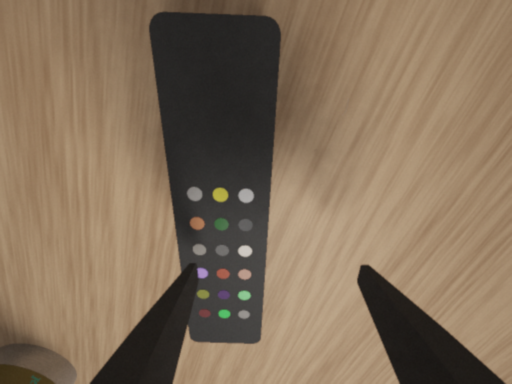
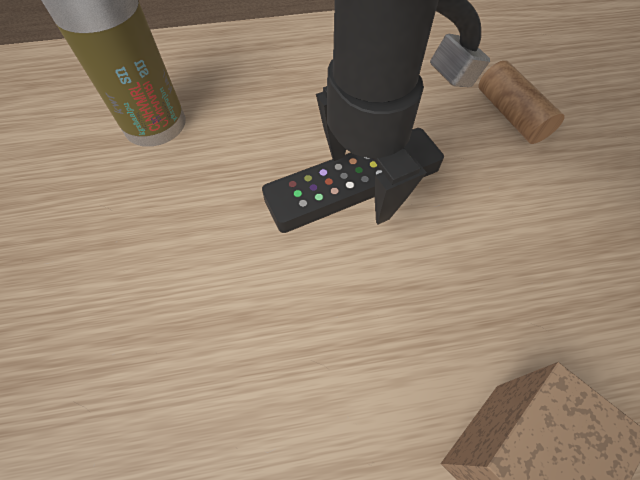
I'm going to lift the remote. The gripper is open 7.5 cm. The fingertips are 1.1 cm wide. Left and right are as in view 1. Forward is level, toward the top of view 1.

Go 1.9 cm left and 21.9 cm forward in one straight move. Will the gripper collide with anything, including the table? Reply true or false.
true
